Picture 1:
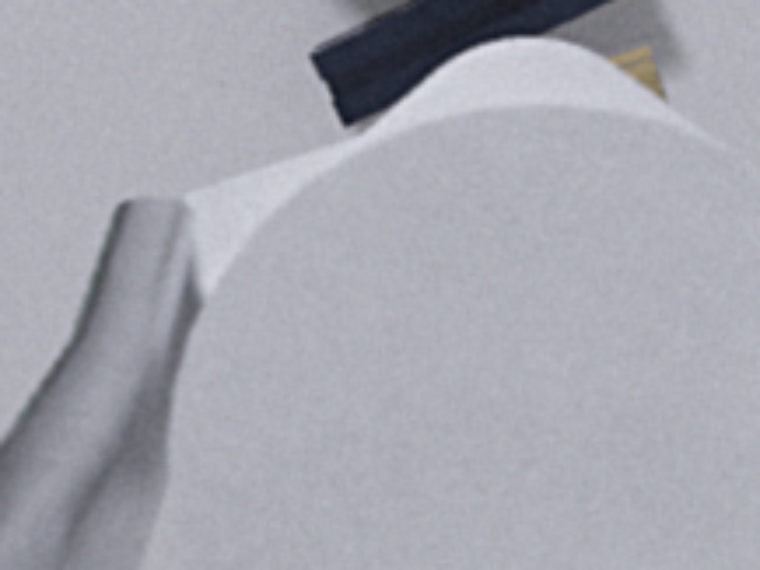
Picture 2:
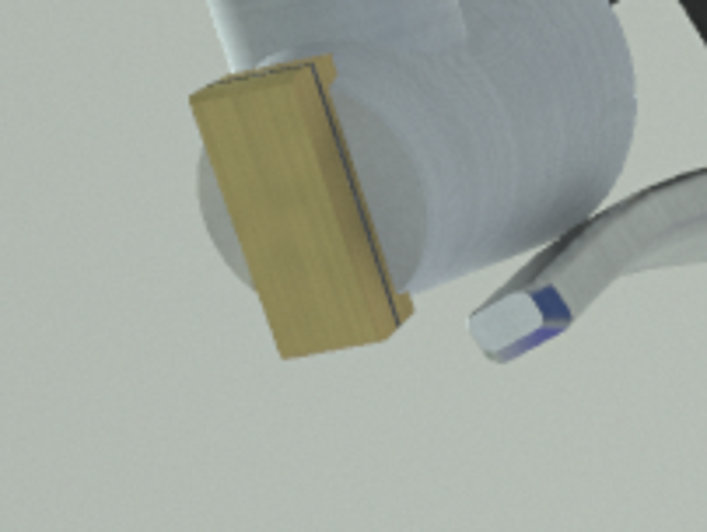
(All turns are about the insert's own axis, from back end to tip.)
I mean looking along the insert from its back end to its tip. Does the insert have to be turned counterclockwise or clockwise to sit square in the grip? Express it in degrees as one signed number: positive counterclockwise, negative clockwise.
-19
